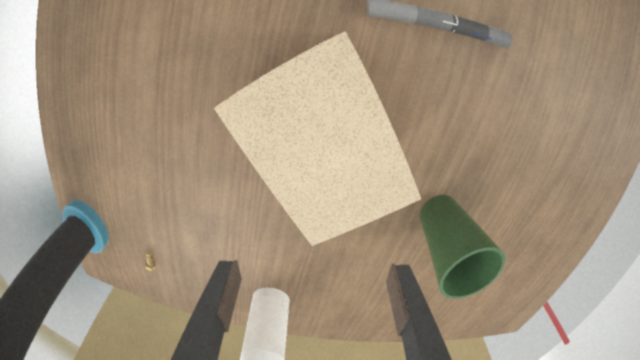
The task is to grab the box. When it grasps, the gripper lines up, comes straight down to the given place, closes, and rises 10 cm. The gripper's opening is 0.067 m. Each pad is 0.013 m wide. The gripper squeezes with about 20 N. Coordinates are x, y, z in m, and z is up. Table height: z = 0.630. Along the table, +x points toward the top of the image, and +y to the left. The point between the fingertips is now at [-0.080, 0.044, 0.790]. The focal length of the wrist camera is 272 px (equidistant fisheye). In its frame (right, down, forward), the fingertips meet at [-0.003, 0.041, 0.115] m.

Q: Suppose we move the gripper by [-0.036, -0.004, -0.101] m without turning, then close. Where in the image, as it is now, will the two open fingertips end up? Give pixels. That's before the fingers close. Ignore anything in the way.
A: [280, 208] and [362, 209]

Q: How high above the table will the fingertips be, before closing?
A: 0.059 m

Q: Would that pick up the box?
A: No

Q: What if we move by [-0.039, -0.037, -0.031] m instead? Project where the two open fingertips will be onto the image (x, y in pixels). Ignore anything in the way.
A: [320, 276] and [423, 273]

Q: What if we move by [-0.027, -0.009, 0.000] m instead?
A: [266, 304] and [395, 304]
